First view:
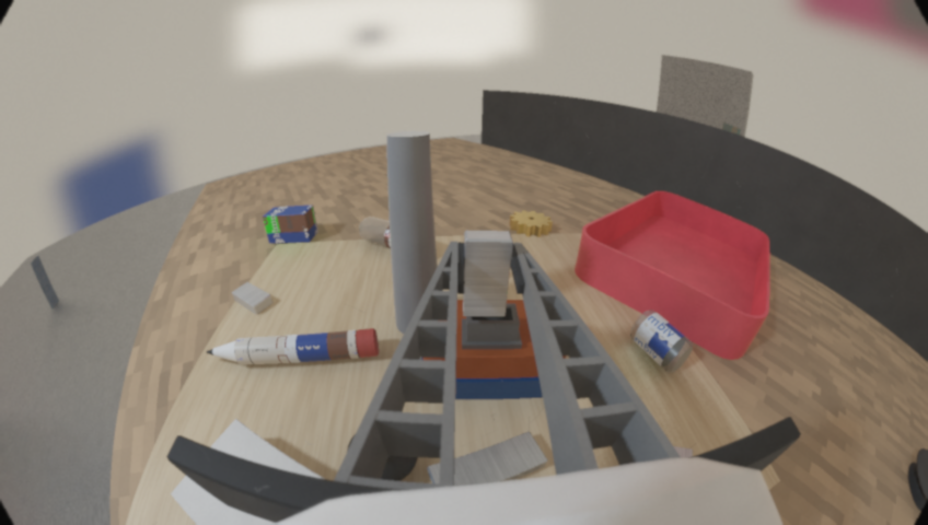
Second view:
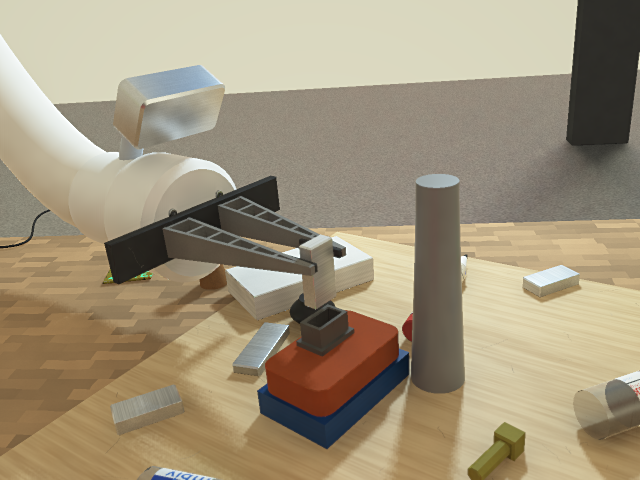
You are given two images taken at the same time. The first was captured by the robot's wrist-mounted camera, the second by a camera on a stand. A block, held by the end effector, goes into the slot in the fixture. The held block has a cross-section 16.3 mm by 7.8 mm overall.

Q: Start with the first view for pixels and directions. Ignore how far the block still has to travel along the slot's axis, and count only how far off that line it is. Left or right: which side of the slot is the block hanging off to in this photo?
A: left
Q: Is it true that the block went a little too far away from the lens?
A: No
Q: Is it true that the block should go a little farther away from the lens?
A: Yes
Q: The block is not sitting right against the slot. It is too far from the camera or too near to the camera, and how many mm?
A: Too near to the camera, by 5.6 mm.
